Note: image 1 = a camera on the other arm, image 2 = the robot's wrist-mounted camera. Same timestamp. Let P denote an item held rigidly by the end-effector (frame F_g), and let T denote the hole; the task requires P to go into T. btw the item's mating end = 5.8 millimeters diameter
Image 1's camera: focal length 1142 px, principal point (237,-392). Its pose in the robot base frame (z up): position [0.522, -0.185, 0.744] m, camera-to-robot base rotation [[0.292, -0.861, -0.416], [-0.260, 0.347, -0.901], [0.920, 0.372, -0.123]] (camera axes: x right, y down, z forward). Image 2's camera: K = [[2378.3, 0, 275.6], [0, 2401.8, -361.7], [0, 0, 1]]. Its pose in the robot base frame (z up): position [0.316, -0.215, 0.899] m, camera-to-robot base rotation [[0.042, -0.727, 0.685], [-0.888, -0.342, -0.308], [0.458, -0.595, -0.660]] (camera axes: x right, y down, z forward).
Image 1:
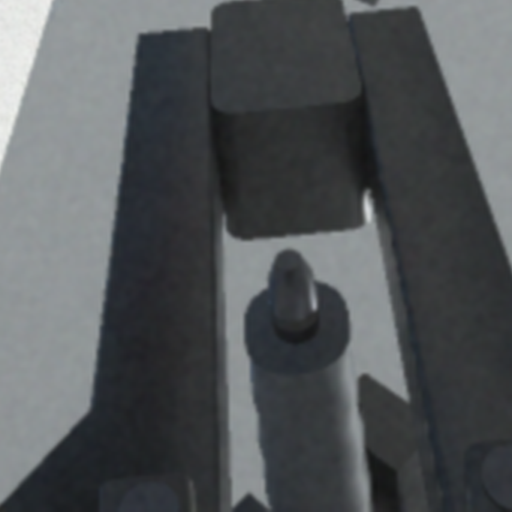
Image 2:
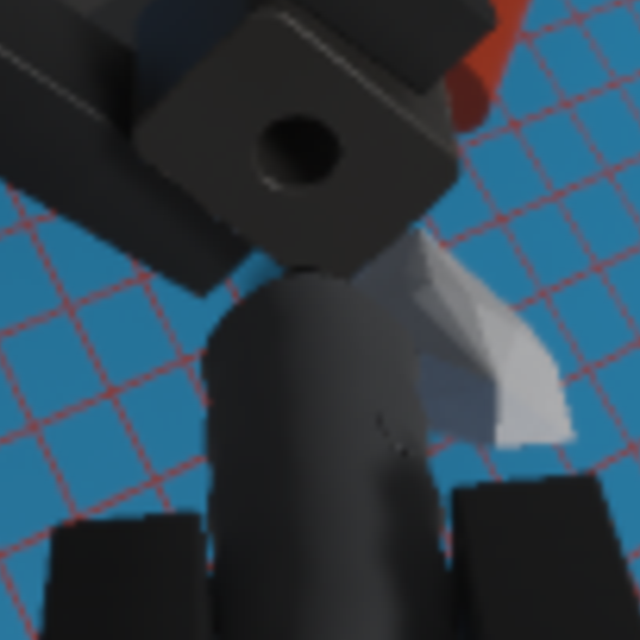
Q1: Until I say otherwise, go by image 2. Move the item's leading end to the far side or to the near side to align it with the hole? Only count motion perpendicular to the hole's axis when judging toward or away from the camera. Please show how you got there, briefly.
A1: Image 2: leading end at (302,285), hole at (296,154)
Image 1: leading end at (288,259), hole at (293,169)
Let g be the gap along the axis, d the offset away from image 2's camera, and s the offset to the right in image 2
s ≈ -0.4 mm
In image 2 it looks 9.0 mm out along the axis: 0.55 g + 0.84 d = 9.0
In image 1 it looks 9.7 mm out along the axis: 0.79 g - 0.45 d - 0.42 s = 9.7
Solving: g = 13.2 mm, d = 2.0 mm
Final answer: Near side
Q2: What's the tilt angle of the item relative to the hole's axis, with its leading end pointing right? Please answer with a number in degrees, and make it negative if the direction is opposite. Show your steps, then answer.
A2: Leading end at (302,285)
30 mm back along its center line: (332,585)
If it were straight, that would be at (328,599)
The difference has a component of 5.1 px right
At about 16.99 px/mm, that's 5.1 / 16.99 = 0.3 mm
Its back end leans asin(0.3 / 30) = 1° that way, so its leading end points left
Final answer: -1
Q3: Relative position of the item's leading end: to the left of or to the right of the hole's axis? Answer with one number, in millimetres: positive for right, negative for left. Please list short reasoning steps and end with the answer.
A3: Leading end at (302,285), hole at (296,154)
Gap along the axis ≈ 13.3 mm
Pushed straight in, it lands at (293,177)
Its miss has a component of 4.7 px left
Scale that way ≈ 13.2 px/mm
Offset = 4.7 / 13.2 = 0.4 mm
Final answer: -0.4
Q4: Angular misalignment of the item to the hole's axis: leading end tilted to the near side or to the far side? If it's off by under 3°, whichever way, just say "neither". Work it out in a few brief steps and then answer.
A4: Leading end at (302,285)
30 mm back along its center line: (332,585)
If it were straight, that would be at (328,599)
The difference has a component of 13.6 px to the near side
At about 13.51 px/mm, that's 13.6 / 13.51 = 1.0 mm
Its back end leans asin(1.0 / 30) = 2° that way, so its leading end points to the far side
Final answer: neither
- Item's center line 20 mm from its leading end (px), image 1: (306,397)
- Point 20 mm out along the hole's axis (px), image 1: (306,312)
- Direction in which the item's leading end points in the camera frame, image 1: [-0.12, -0.97, -0.19]
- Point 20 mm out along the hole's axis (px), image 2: (310,321)
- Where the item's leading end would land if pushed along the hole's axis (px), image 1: (279,163)
